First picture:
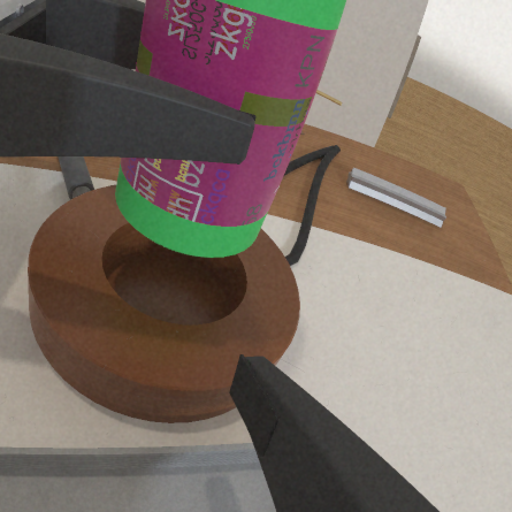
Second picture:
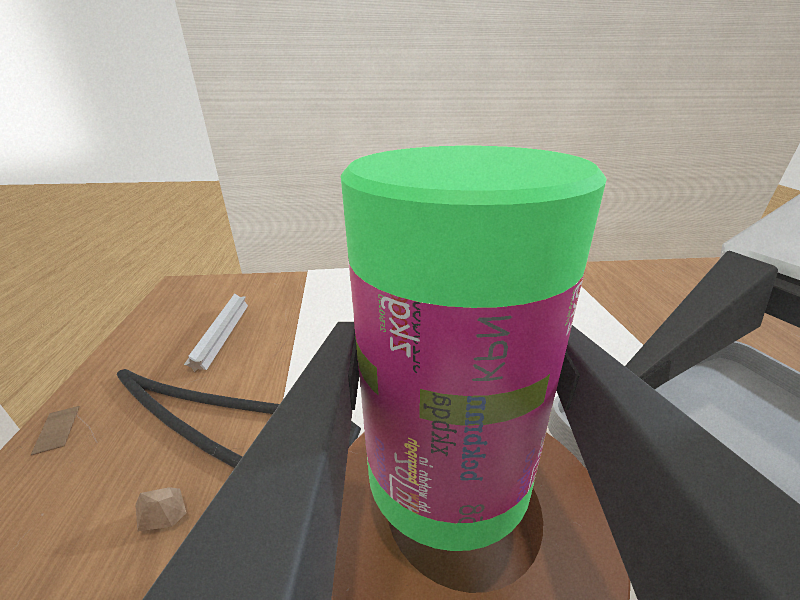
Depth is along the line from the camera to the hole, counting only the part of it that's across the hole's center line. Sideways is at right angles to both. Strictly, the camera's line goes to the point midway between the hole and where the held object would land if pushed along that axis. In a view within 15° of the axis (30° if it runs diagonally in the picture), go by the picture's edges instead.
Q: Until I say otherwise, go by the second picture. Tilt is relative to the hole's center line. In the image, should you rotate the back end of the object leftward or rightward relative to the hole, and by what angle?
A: Rightward, 2°

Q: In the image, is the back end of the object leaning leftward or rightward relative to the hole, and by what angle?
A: Leftward, 2°

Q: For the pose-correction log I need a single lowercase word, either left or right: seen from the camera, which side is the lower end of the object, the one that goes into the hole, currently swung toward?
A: right

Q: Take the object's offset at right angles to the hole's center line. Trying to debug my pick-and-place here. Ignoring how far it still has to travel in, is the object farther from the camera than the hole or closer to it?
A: Closer

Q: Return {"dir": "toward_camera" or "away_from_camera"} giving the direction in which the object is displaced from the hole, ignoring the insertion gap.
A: {"dir": "toward_camera"}

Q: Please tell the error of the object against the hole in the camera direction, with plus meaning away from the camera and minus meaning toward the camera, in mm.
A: -4 mm

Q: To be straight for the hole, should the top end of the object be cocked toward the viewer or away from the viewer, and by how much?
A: Toward the viewer, 2°

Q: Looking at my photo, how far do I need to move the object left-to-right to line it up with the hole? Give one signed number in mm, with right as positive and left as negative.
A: +8 mm
